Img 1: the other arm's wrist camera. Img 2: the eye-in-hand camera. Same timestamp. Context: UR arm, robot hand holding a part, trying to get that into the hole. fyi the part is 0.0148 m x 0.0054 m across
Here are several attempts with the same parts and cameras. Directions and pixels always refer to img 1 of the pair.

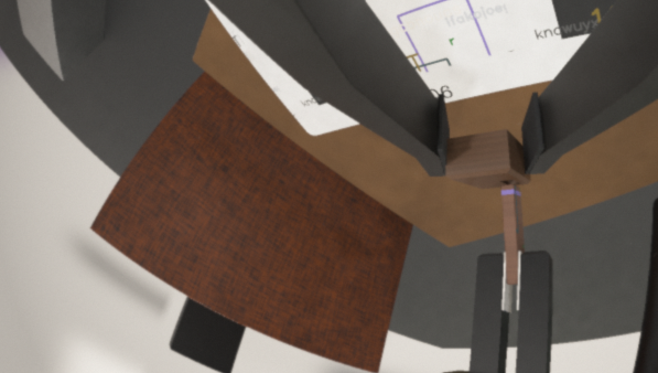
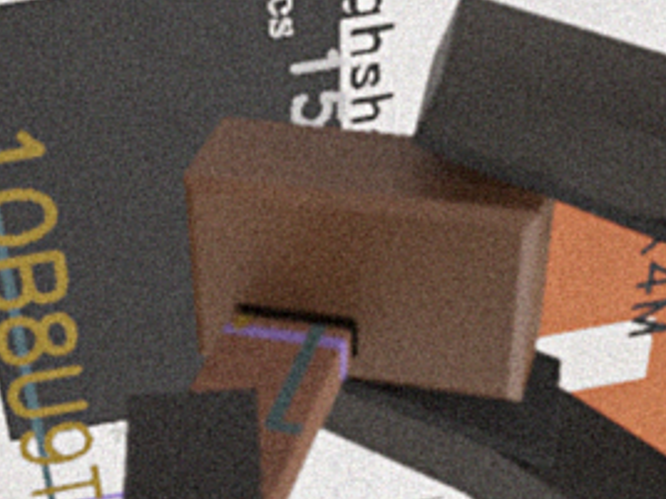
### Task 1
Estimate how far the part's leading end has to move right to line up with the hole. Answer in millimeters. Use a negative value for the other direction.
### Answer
0.0
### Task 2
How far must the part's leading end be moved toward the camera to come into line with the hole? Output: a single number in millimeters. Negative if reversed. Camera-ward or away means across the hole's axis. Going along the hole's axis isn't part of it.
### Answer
0.0
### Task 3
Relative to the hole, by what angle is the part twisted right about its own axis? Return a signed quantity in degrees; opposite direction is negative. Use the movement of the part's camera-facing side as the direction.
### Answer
0
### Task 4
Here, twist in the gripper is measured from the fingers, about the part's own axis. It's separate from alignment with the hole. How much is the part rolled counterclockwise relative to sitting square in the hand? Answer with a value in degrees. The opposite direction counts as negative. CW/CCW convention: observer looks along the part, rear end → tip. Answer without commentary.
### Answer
0
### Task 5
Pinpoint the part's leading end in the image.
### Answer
(511, 186)
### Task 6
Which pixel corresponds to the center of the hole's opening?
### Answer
(510, 182)
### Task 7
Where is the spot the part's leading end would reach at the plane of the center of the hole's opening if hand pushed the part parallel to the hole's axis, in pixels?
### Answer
(510, 182)

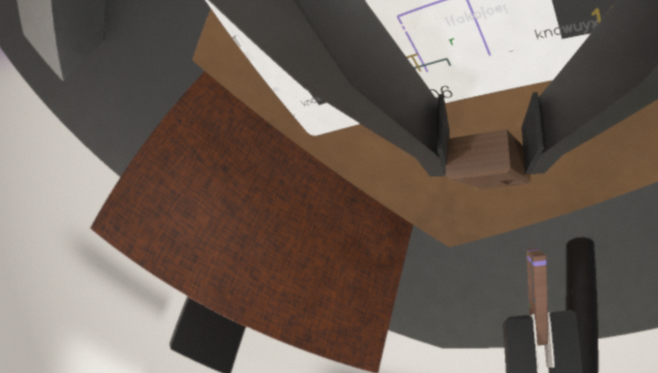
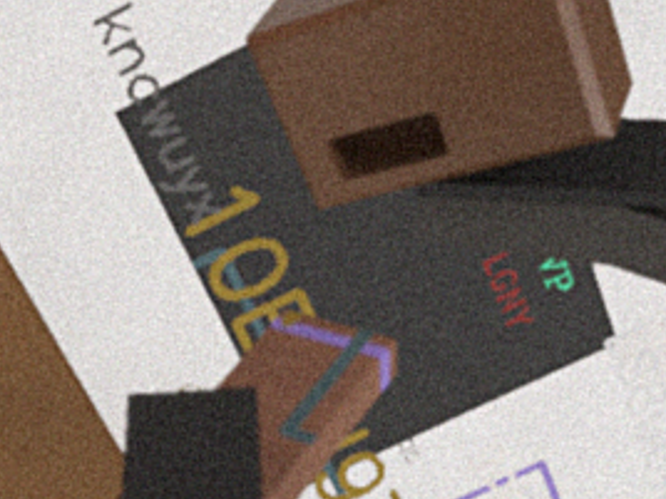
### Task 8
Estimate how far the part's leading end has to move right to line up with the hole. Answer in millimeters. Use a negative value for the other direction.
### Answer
-8.8
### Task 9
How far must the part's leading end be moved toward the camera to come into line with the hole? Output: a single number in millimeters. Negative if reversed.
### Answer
-1.9
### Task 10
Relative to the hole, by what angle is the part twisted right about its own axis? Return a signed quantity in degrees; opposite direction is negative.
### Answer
22
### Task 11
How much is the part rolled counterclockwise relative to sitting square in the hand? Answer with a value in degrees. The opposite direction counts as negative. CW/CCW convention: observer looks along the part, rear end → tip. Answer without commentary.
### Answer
0
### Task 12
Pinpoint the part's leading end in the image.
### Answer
(535, 251)
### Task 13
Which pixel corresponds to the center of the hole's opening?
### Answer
(510, 182)
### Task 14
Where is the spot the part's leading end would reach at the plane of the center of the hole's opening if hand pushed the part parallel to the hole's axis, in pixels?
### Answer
(530, 180)

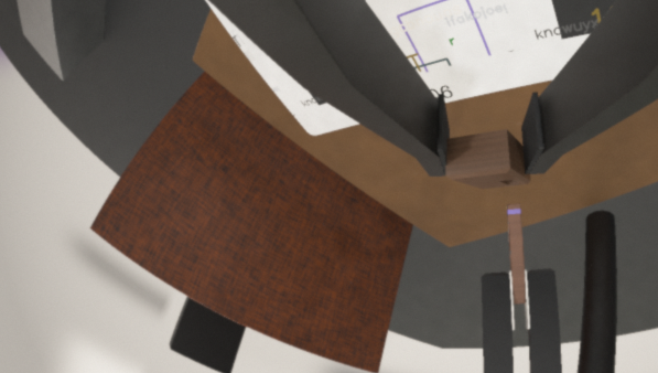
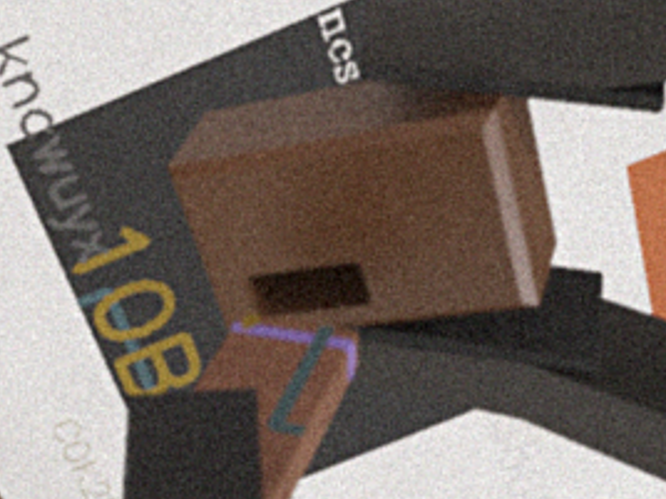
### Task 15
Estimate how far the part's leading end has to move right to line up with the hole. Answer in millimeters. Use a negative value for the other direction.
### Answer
-0.3
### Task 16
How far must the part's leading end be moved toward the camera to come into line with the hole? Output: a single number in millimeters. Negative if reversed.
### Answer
-1.8
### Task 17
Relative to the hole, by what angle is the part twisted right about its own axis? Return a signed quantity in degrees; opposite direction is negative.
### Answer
16
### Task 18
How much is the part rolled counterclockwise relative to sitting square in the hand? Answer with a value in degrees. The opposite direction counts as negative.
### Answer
0
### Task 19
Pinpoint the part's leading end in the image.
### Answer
(513, 204)
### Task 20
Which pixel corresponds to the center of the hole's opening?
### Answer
(510, 182)
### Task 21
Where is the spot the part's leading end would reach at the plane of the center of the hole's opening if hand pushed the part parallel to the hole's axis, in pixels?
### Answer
(511, 181)

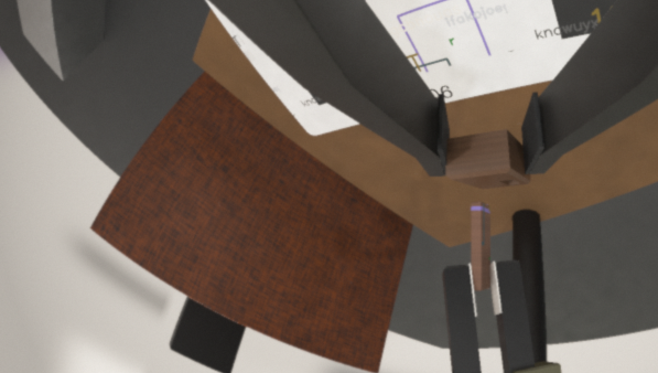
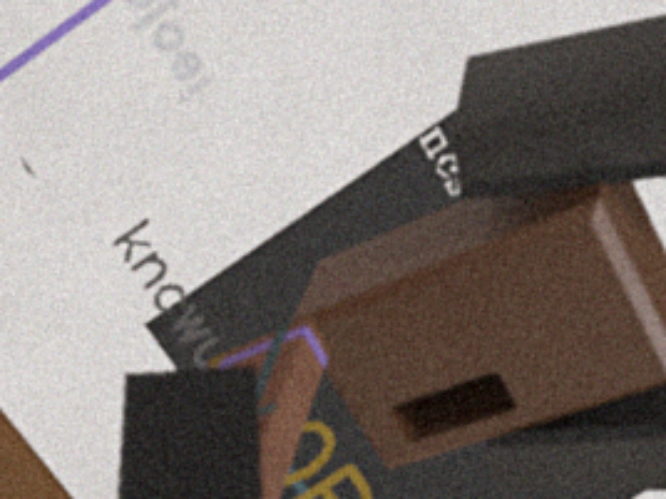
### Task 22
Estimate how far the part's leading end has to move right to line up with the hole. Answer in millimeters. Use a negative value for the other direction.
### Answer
14.5
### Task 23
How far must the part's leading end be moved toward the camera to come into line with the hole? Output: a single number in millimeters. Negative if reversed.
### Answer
18.6
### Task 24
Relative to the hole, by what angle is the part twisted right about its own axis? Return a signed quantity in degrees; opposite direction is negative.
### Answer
1
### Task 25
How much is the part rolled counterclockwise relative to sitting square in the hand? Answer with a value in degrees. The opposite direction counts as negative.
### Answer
29
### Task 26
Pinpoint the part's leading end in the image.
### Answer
(480, 203)
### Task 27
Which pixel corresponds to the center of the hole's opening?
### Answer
(510, 182)
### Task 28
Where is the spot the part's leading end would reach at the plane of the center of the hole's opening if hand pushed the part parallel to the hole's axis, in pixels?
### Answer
(479, 189)

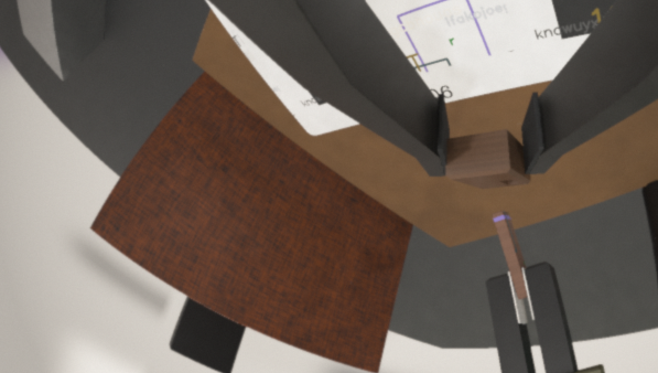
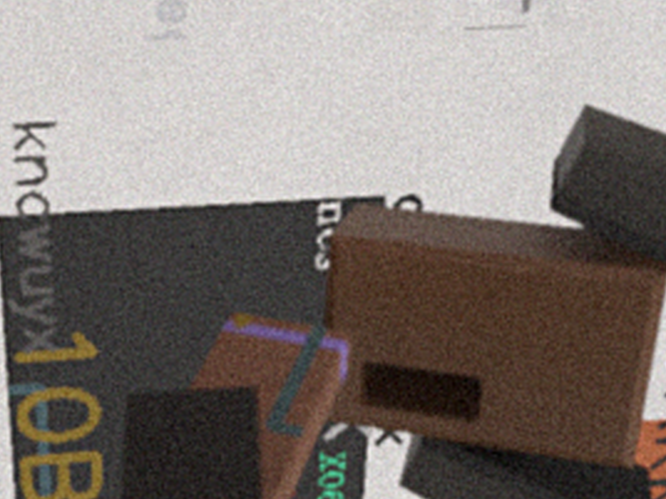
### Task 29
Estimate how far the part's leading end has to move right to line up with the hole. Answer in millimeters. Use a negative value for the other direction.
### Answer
5.7
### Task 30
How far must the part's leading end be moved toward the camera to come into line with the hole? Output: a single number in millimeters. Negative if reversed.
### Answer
15.9
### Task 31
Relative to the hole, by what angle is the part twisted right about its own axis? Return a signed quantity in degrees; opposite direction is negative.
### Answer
3
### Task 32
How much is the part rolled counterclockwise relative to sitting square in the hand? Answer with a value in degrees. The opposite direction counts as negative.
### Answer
-3
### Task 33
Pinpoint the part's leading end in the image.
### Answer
(500, 212)
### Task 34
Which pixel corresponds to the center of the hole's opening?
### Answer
(510, 182)
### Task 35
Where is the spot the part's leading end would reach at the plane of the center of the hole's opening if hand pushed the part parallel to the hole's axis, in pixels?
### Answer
(498, 187)
